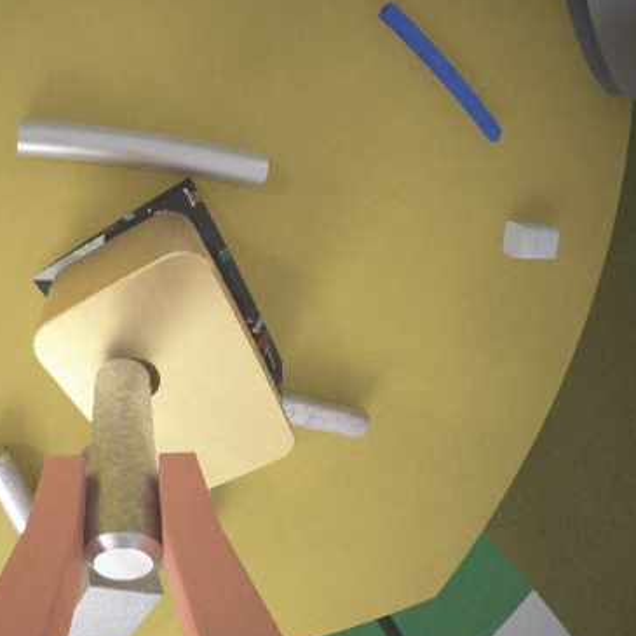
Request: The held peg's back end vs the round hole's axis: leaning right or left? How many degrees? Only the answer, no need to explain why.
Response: 0 degrees
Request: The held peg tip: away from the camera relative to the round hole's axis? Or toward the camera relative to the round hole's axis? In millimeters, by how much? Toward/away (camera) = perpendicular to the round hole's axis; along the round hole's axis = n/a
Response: toward, 2.7 mm
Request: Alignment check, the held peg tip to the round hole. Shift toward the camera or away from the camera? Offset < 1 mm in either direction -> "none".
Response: away
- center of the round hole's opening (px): [132, 381]
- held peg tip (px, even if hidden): [122, 377]
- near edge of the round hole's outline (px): [132, 357]
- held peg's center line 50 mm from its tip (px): [123, 532]
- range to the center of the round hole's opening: 12.6 cm
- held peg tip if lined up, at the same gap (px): [132, 385]
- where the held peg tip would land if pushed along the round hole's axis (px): [122, 372]
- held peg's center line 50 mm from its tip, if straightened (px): [121, 533]
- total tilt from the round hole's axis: 1 degree
